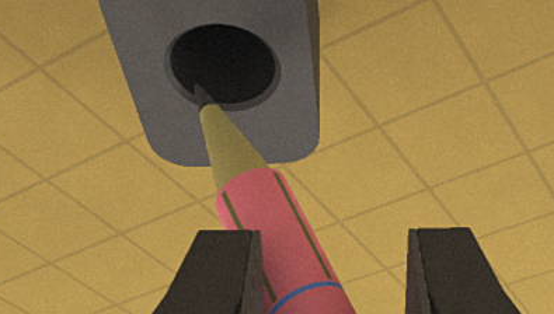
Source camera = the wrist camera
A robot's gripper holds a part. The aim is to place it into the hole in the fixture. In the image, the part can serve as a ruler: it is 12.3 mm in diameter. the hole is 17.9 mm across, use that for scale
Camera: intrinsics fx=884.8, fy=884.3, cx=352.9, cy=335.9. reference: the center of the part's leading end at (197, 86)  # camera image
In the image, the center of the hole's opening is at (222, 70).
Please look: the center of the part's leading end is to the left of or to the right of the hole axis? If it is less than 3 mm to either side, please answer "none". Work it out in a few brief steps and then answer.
Leading end at (197, 86), hole at (222, 70)
Gap along the axis ≈ 0.4 mm
Pushed straight in, it lands at (197, 85)
Its miss has a component of 24.0 px to the left
Scale that way ≈ 5.94 px/mm
Offset = 24.0 / 5.94 = 4.0 mm
=> left

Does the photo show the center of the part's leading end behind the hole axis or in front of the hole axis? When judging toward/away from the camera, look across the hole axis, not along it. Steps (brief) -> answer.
Leading end at (197, 86), hole at (222, 70)
Gap along the axis ≈ 0.4 mm
Pushed straight in, it lands at (197, 85)
Its miss has a component of 18.3 px away from the viewer
Scale that way ≈ 4.31 px/mm
Offset = 18.3 / 4.31 = 4.2 mm
=> behind
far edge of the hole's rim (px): (219, 107)
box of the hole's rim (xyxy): [169, 28, 275, 107]
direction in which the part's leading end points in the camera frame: [-0.41, -0.80, 0.44]
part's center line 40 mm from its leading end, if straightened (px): (179, 280)
